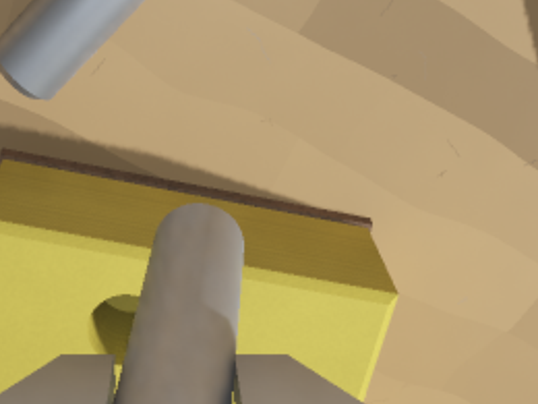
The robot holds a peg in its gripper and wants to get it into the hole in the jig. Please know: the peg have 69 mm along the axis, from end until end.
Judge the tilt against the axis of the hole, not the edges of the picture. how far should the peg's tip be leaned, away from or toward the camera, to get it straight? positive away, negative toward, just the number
+3.8°

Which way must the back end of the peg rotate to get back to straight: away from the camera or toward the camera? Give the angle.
Toward the camera, 3.8°

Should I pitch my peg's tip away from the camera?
Yes.

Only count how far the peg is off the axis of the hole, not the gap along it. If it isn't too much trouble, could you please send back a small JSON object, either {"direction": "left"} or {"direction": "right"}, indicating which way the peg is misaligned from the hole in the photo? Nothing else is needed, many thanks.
{"direction": "right"}

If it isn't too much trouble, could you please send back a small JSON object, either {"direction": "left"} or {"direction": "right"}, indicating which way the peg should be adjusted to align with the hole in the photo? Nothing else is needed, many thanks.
{"direction": "left"}

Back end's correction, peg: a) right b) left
a

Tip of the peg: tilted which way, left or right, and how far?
5.0° to the right

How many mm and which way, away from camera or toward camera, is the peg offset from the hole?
23 mm toward the camera.
